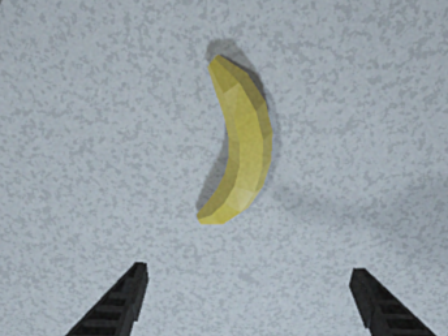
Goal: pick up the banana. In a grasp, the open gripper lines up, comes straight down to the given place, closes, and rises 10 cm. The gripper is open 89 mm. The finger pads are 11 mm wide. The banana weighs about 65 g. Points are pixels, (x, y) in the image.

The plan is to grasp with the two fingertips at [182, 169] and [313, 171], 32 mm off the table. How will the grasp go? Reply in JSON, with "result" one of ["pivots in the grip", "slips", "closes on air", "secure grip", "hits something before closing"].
{"result": "closes on air"}
